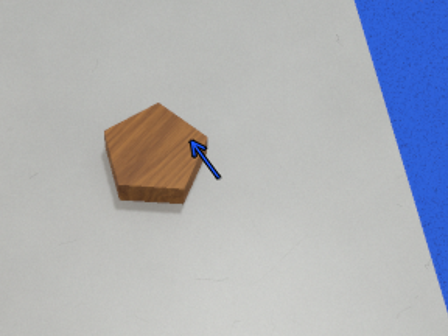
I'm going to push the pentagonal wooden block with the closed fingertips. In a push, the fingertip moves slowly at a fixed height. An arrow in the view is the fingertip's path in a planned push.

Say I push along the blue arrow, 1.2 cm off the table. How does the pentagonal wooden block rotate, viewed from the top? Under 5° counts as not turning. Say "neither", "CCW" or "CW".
CCW
